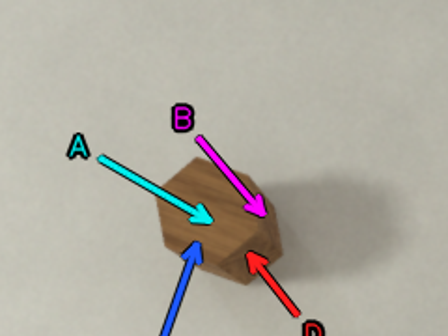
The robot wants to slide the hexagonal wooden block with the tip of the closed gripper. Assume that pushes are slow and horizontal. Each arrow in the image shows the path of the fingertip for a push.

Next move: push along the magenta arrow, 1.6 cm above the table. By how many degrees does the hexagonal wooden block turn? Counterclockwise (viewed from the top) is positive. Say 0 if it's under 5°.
-52
